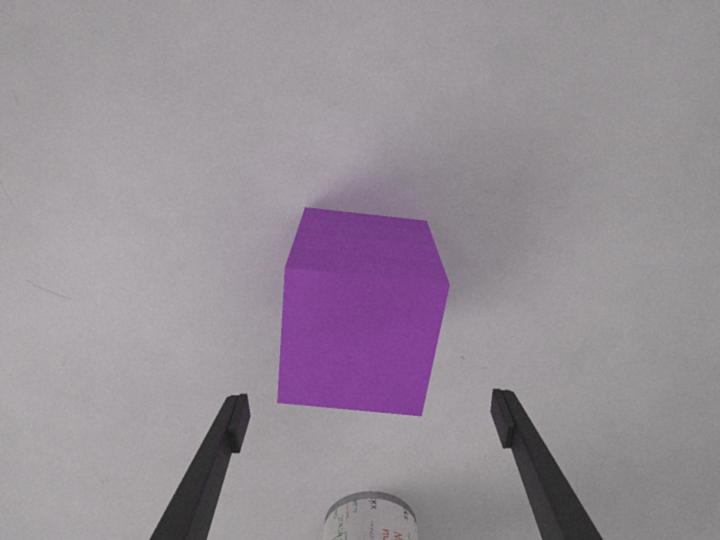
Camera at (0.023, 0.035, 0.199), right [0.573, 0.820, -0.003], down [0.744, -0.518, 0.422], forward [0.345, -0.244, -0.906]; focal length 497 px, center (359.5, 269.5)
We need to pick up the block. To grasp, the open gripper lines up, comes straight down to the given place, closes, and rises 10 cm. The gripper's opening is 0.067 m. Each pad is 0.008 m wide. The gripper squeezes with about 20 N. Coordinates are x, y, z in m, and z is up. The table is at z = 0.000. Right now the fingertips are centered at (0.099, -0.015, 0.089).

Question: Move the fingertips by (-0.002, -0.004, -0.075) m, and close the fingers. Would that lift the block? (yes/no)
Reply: yes

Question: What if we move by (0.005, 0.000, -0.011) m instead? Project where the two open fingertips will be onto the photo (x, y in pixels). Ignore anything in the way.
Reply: (267, 391) and (490, 387)

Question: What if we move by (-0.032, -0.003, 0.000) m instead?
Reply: (159, 327) and (419, 322)

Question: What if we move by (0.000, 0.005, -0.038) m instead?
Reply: (282, 323) and (476, 319)
